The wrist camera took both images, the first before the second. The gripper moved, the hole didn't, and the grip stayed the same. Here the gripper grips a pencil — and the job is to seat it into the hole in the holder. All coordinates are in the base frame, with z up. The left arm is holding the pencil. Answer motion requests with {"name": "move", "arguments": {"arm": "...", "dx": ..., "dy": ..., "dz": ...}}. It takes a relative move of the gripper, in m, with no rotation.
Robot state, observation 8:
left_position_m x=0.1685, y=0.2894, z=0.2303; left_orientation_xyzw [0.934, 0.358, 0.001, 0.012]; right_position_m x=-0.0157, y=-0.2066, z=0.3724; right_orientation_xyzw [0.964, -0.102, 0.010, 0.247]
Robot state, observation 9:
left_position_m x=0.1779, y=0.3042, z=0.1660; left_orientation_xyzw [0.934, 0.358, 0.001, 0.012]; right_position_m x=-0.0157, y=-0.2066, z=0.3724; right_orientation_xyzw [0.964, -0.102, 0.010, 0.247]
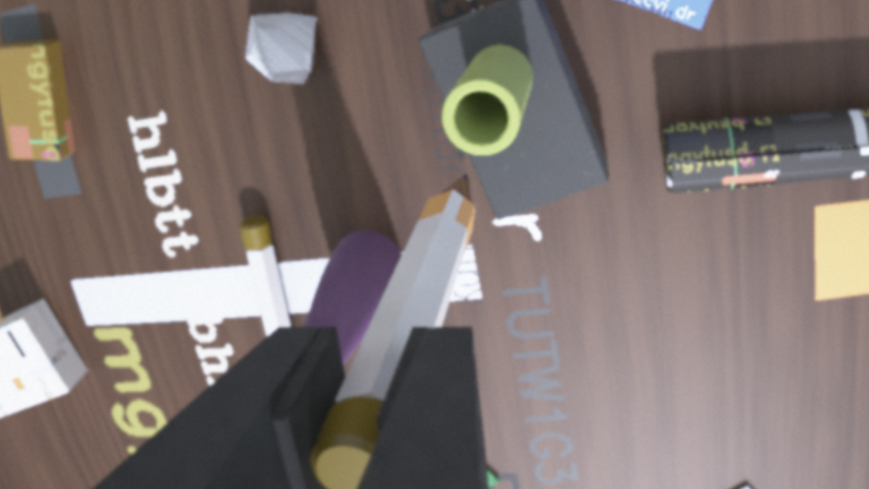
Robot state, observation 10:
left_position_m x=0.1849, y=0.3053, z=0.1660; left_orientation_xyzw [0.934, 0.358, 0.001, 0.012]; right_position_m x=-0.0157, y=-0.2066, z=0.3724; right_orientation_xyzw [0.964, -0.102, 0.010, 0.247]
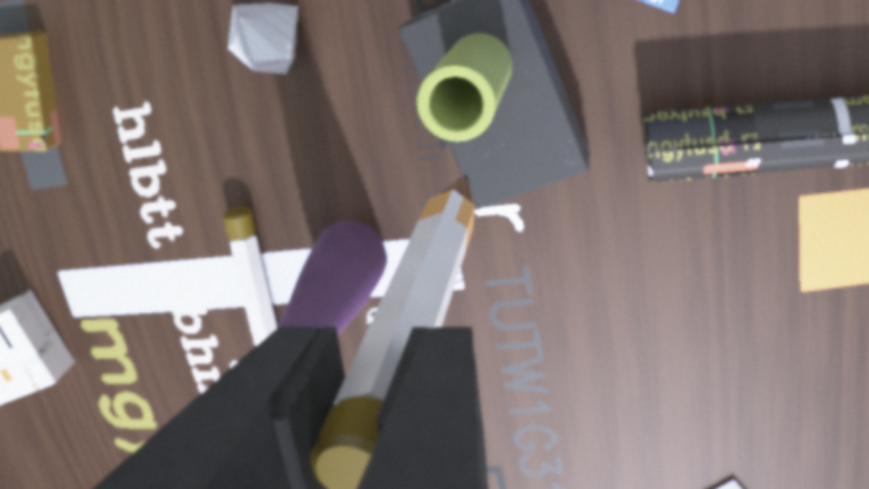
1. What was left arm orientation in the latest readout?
[0.934, 0.358, 0.001, 0.012]
